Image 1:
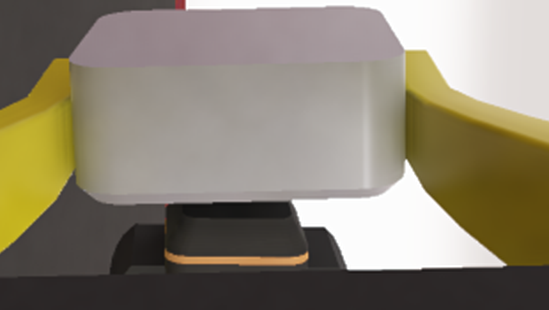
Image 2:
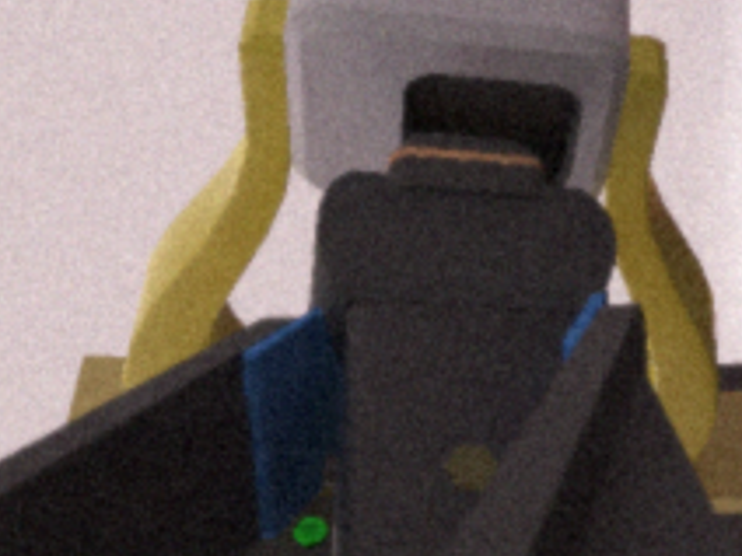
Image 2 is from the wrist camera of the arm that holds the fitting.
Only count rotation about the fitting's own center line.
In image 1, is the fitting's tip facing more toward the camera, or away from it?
toward
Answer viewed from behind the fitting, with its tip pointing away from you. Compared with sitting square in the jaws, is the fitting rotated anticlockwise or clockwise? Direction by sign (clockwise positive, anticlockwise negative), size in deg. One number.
19
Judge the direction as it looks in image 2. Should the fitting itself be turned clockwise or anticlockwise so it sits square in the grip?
anticlockwise
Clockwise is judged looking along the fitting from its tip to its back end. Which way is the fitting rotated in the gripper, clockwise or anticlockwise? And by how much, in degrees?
19° anticlockwise
